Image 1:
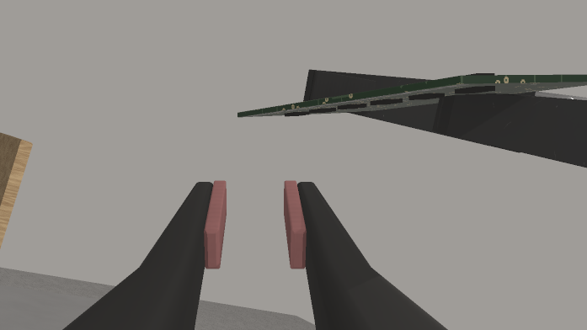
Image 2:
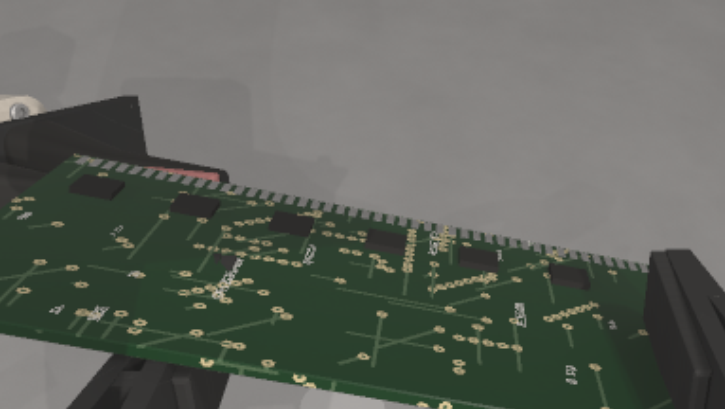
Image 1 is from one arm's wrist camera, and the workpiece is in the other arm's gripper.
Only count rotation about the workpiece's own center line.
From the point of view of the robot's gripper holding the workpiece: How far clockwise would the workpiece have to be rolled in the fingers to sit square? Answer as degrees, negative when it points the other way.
-12

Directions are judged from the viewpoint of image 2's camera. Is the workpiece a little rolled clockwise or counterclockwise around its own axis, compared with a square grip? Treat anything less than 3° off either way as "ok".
clockwise

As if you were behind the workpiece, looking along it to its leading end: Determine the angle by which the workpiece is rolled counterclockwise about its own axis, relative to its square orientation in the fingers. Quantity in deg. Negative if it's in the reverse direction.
-12
